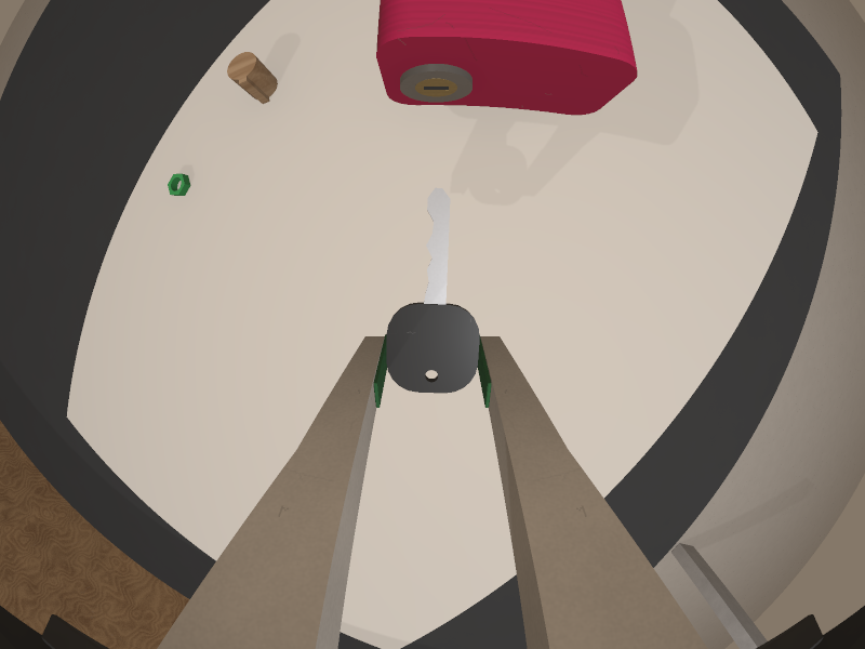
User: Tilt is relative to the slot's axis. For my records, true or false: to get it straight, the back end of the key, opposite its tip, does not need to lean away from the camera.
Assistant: True
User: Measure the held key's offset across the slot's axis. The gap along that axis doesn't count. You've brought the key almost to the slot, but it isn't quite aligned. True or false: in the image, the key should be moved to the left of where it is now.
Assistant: True
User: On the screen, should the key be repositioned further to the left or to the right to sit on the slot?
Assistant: It should be repositioned further to the left.
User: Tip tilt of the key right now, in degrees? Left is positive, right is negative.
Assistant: -2°
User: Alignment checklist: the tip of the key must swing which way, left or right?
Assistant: left
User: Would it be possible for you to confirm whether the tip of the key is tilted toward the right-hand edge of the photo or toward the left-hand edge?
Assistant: It is tilted toward the right-hand edge.
